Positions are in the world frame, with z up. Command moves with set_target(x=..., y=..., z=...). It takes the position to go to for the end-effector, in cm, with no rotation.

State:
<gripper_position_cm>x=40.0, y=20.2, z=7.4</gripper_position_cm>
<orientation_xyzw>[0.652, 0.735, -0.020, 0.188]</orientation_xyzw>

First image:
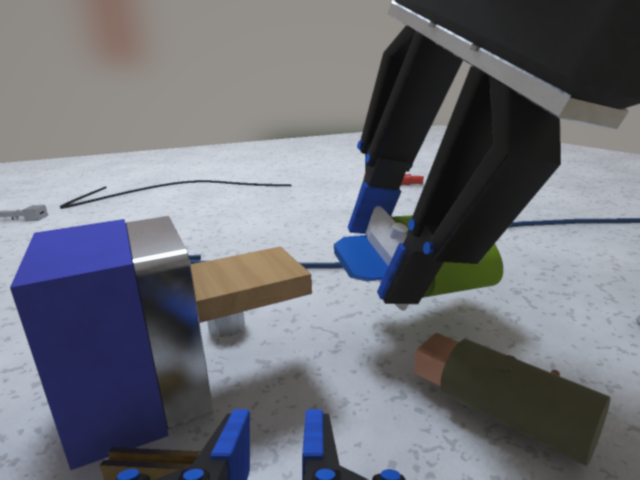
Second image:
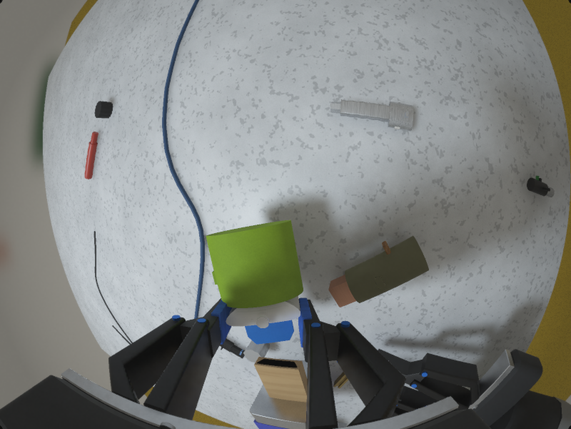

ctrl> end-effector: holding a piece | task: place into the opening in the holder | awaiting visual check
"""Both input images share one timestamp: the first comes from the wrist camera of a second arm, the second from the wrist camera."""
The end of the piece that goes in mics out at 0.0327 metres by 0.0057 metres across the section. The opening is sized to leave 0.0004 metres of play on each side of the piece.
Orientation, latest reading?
[0.652, 0.735, -0.020, 0.188]
